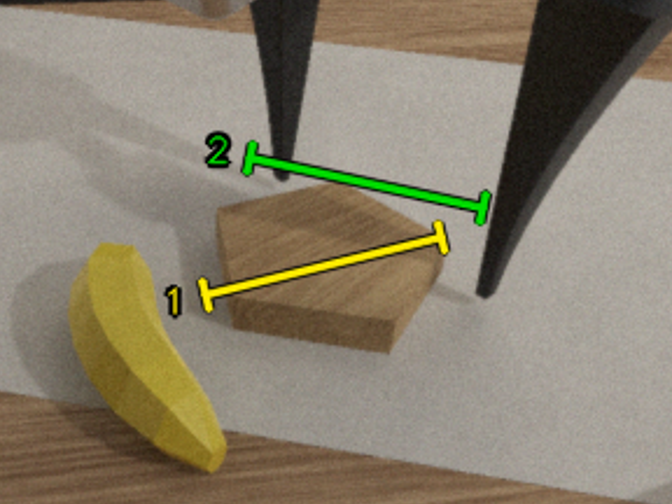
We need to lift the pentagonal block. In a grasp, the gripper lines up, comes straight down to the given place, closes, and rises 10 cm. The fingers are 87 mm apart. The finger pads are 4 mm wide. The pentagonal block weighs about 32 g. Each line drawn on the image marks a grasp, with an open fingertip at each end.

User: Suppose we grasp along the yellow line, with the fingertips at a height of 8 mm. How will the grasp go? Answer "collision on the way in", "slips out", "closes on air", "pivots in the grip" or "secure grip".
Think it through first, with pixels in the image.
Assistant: Open fingertips: (205, 295) and (441, 237)
Way in: clear.
The fingers overlap it by 5 mm from their tips.
Width at the pads: 73 mm
Once gripped, the pads press on it about 20° from head-on.
Weight: about 32 g
Center of mass: (324, 261), 4 mm horizontally from the middle of where it's gripped
The pads can hold that.
Answer: secure grip
